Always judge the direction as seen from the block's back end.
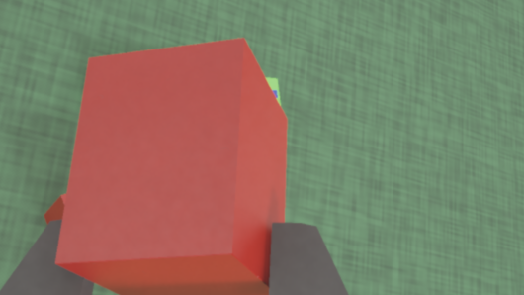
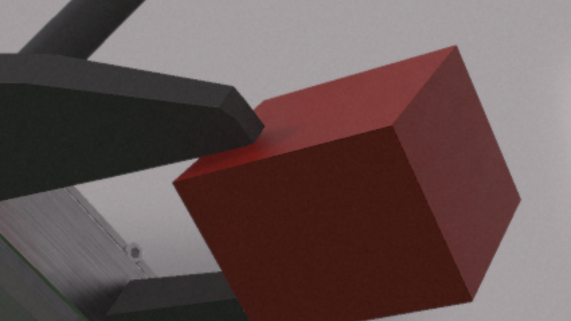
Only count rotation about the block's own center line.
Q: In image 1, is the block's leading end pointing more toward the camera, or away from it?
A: Away

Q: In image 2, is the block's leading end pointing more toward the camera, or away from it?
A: Toward

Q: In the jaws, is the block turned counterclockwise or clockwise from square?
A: Counterclockwise

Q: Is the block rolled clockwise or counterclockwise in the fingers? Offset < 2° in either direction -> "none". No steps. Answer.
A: Counterclockwise
